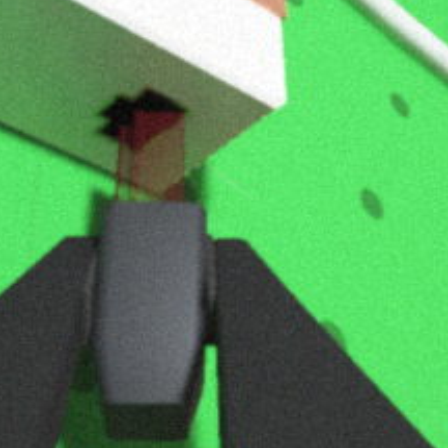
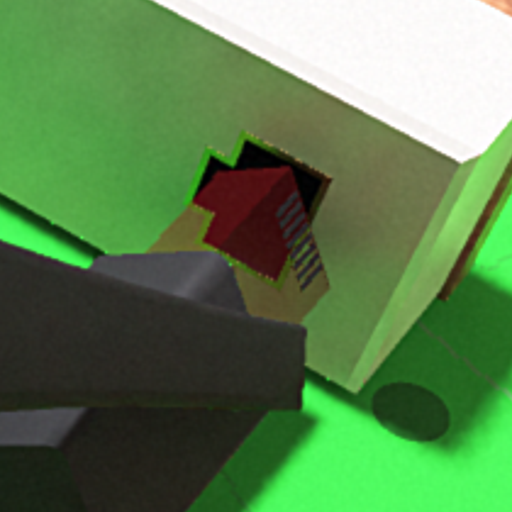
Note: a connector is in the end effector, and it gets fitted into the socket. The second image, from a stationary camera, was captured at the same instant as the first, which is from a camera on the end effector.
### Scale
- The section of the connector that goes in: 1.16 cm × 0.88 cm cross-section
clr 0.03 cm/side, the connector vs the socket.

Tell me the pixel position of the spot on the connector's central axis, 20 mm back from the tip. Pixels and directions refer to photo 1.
[154, 267]
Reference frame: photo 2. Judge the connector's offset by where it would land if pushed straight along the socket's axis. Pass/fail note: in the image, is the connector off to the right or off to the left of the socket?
Off to the right
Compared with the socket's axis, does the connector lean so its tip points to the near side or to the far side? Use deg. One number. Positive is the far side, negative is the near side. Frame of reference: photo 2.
0
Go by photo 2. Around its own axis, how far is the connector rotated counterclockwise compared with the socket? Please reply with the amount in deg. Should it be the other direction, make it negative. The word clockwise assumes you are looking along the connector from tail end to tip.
38
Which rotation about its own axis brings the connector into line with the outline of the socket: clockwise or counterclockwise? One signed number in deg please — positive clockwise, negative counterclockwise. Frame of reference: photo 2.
38
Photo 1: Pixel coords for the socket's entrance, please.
[142, 121]
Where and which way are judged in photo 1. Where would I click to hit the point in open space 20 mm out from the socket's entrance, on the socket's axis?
[133, 247]
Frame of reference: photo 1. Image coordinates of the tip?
[160, 137]
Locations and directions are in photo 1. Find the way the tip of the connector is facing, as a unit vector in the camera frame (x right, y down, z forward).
[0.00, -0.72, 0.70]
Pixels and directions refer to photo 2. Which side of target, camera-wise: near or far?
Near.
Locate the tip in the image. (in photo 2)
[276, 228]
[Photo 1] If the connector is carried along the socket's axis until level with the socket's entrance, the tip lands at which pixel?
[161, 122]
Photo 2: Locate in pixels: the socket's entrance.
[261, 211]
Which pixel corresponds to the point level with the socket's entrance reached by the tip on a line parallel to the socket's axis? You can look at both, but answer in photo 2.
[290, 211]
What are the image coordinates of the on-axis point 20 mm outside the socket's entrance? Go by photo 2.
[142, 344]
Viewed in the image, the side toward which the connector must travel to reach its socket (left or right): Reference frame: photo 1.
Left
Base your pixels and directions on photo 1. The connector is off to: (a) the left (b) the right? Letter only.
b
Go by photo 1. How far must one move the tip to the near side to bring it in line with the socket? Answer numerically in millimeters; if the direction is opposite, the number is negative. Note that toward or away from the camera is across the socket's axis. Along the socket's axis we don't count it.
0
